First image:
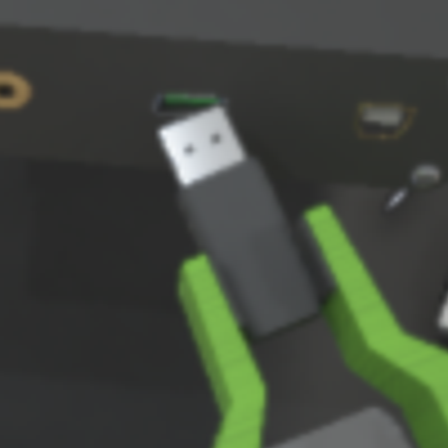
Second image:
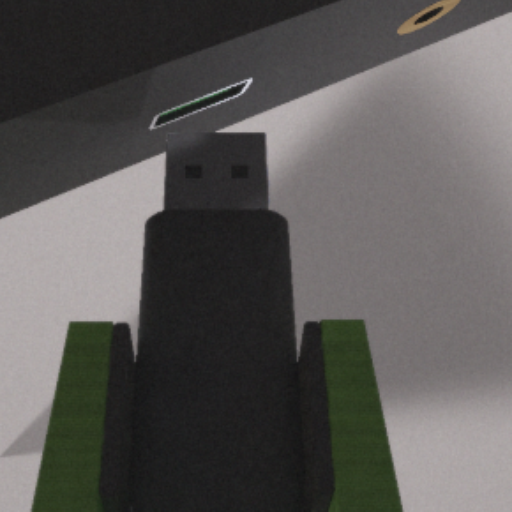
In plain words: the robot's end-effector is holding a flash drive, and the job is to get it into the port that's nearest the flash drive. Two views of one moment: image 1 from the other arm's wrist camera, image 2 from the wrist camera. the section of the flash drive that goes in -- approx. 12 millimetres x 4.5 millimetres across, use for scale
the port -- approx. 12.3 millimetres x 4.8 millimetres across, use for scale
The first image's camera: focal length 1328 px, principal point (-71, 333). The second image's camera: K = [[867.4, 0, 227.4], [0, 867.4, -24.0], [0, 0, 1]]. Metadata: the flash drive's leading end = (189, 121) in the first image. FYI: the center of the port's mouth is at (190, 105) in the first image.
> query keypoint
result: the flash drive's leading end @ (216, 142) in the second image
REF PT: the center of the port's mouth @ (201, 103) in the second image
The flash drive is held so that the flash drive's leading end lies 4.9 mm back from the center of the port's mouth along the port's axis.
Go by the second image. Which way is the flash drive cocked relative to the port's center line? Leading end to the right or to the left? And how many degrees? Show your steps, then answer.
Leading end at (216, 142)
30 mm back along its center line: (217, 399)
If it were straight, that would be at (332, 387)
The difference has a component of 102.9 px to the left
At about 9.76 px/mm, that's 102.9 / 9.76 = 10.5 mm
Its back end leans asin(10.5 / 30) = 20° that way, so its leading end points to the right
So: Right, 20°
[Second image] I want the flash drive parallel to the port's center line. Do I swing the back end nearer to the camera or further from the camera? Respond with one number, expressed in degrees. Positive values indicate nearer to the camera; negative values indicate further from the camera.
-27
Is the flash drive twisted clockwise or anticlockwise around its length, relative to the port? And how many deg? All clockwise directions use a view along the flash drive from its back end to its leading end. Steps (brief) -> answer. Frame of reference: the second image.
Across its leading end, its midline runs from (167, 142) to (265, 142)
Matched to the port, that would run from (167, 138) to (264, 146)
So it's rolled about 9° anticlockwise
So: Anticlockwise, 9°
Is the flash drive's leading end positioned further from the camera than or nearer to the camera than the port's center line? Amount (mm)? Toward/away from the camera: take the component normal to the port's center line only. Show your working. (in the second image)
The second image: leading end at (216, 142), port at (201, 103)
The first image: leading end at (189, 121), port at (190, 105)
Let g be the gap along the axis, d the offset away from the second image's camera, and s the offset to the right in the second image
s ≈ -0.3 mm
In the second image it looks 5.0 mm out along the axis: 0.97 g + 0.24 d = 5.0
In the first image it looks 2.9 mm out along the axis: 0.75 g - 0.64 d + 0.16 s = 2.9
Solving: g = 4.9 mm, d = 1.1 mm
So: Further, 1.1 mm
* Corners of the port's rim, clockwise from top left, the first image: (159, 94), (225, 100), (221, 116), (156, 111)
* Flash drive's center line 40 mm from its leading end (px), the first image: (278, 313)
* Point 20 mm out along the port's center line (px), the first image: (185, 189)
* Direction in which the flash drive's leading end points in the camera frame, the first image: [-0.36, -0.91, 0.23]
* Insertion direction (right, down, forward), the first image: [0.14, -0.85, 0.51]
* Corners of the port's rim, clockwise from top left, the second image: (159, 114), (249, 79), (240, 93), (152, 127)
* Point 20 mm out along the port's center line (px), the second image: (274, 257)
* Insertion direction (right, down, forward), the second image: [-0.43, -0.83, 0.35]
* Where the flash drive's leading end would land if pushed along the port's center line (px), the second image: (199, 106)
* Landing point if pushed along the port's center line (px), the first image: (190, 101)
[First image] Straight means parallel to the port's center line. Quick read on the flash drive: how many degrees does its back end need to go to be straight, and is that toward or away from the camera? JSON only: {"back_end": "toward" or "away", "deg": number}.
{"back_end": "toward", "deg": 21}
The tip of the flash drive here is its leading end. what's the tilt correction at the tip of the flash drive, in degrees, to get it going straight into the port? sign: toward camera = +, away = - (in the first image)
-21°
